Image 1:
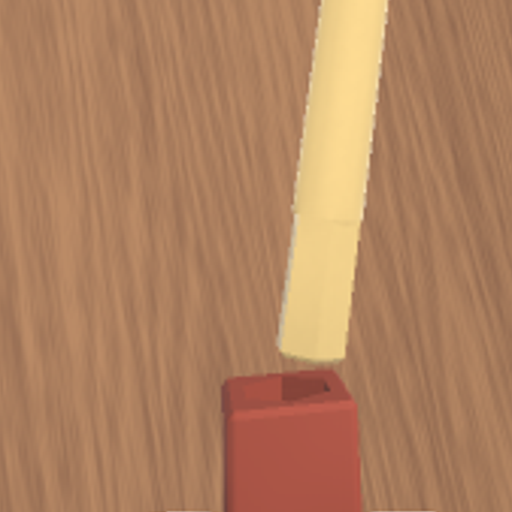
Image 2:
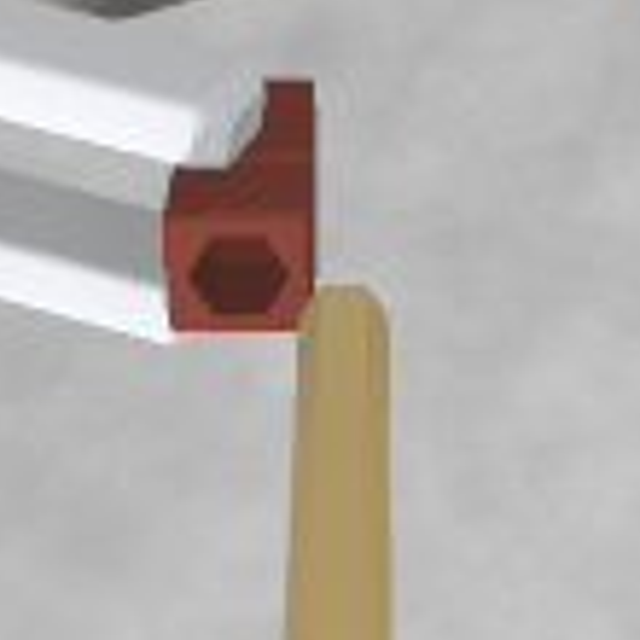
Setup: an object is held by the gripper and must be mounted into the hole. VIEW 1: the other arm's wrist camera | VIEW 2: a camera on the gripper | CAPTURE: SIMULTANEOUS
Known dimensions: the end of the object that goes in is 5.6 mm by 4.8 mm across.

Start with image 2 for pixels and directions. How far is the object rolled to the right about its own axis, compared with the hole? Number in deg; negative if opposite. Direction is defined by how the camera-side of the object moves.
0
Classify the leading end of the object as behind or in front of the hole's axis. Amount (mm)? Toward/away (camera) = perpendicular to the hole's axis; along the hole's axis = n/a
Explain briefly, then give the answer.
Image 2: tip at (343, 312), hole at (238, 276)
Image 1: tip at (309, 355), hole at (286, 388)
Let g be the gap along the axis, d the offset away from image 2's camera, and s the offset to the right in image 2
s ≈ 6.6 mm
In image 2 it looks 1.6 mm out along the axis: 0.48 g + 0.88 d - 0.06 s = 1.6
In image 1 it looks 2.1 mm out along the axis: 0.97 g + 0.01 d + 0.24 s = 2.1
Solving: g = 0.5 mm, d = 2.0 mm
Final answer: 2.0 mm behind
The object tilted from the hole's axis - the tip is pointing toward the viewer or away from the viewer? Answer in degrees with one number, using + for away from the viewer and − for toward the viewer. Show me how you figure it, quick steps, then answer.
If it were straight, the object would be seen about 30° from end-on
It's seen about 39° from end-on
Its rear end leans 39 - 30 = 9° away from the viewer, so its tip points toward the viewer
Final answer: -9
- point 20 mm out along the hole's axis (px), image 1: (279, 88)
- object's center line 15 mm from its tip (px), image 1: (335, 150)
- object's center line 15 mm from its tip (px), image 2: (340, 484)
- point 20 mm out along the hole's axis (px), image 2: (219, 461)
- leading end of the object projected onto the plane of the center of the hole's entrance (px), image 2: (343, 308)
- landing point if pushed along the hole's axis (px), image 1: (309, 362)
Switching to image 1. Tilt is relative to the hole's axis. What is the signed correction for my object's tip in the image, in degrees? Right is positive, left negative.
10°
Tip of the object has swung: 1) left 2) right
1
